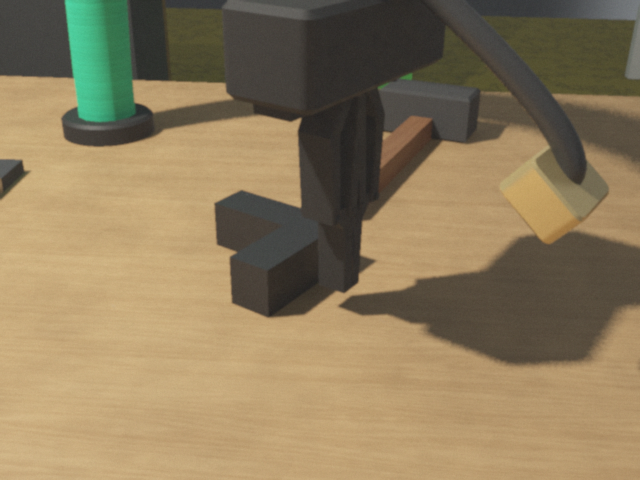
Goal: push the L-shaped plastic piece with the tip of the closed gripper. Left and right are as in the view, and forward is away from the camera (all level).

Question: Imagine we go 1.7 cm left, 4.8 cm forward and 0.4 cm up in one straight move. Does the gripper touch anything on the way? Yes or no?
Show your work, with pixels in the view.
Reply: Path of the gripper's tip: (338, 283) to (311, 241)
Height above the table: 1.7 cm to 2.1 cm
After 2.3 cm, a finger hits the L-shaped plastic piece at (307, 264).
Answer: Yes
